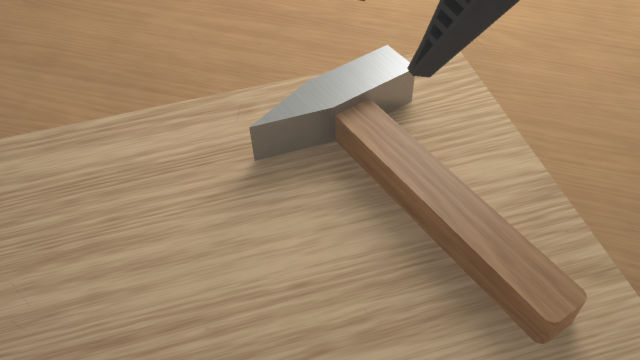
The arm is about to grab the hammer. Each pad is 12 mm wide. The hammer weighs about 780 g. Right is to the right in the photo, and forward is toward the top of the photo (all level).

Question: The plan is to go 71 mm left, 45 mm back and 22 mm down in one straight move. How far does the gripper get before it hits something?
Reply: All the way
